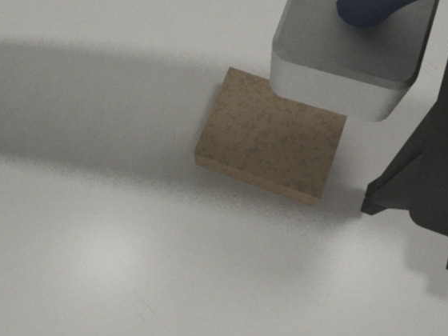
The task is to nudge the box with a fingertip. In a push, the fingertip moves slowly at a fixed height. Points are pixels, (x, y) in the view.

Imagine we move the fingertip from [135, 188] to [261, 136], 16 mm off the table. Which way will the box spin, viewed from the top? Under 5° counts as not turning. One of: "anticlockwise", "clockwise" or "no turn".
clockwise
